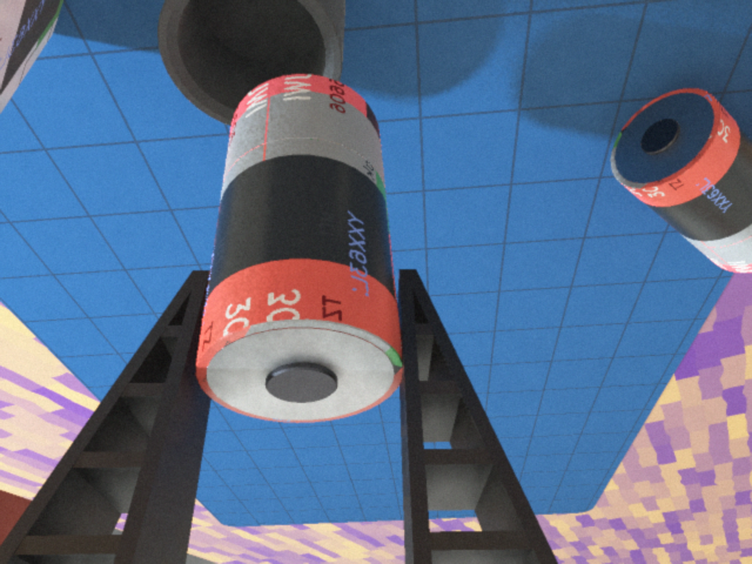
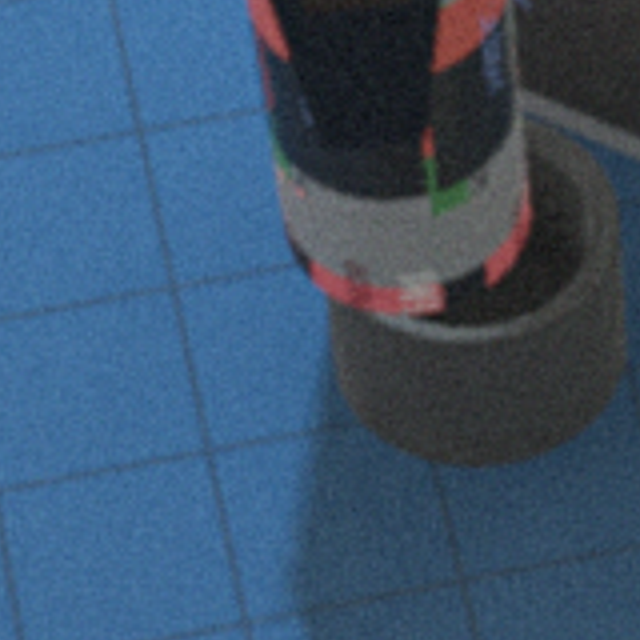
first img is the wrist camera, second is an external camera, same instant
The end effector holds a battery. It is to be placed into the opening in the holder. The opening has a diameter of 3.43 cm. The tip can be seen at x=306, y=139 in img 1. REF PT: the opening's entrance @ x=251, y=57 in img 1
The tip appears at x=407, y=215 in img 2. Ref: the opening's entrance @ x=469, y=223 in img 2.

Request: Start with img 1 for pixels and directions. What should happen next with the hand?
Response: Tilt the battery's tail end 3 deg left, pivoting on its tip. Move the battery 15 mm left and 5 mm towards the camera. Then push it straight in.
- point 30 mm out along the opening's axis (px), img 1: x=233, y=138
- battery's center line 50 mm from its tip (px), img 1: x=303, y=323
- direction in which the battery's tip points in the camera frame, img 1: [-0.06, -0.79, 0.61]
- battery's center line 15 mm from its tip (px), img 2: x=398, y=148
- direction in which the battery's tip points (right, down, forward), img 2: [-0.01, 0.51, 0.86]
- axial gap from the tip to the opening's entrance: 19 mm
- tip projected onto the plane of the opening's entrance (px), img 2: x=416, y=303
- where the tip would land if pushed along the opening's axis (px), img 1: x=311, y=90
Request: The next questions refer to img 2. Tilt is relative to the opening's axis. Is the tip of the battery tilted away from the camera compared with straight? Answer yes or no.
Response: yes
